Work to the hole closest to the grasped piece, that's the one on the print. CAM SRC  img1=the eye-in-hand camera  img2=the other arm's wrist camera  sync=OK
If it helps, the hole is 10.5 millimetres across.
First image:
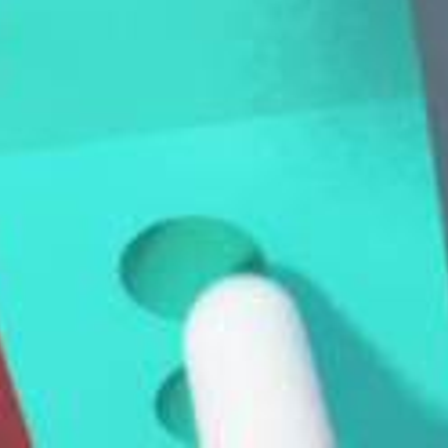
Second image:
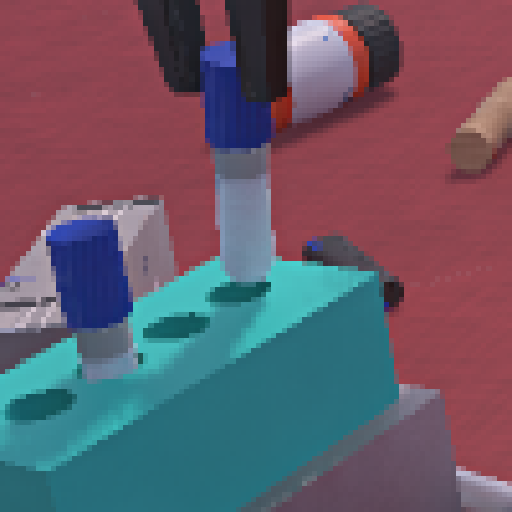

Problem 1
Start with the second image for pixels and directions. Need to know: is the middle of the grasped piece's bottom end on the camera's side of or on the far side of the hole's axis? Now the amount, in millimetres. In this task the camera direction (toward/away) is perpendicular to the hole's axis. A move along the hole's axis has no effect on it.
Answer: 2 mm to the camera's side

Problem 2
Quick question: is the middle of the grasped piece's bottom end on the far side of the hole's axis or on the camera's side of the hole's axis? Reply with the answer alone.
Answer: Camera's side

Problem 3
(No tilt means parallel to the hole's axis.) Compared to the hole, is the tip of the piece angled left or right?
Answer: Left.

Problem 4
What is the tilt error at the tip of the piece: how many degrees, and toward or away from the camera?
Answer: 8° away from the camera

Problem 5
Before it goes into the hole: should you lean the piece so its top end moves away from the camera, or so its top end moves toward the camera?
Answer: away
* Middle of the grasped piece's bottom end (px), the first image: (233, 292)
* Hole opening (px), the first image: (192, 269)
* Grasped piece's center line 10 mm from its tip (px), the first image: (261, 418)
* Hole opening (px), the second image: (238, 291)
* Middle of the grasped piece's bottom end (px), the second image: (249, 281)
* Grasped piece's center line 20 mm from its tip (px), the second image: (241, 165)
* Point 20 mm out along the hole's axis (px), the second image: (215, 172)
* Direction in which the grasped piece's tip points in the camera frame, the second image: [0.03, 0.91, 0.42]
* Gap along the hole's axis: 2 mm
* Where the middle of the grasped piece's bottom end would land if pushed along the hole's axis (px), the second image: (251, 294)
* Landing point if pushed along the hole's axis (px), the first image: (232, 265)
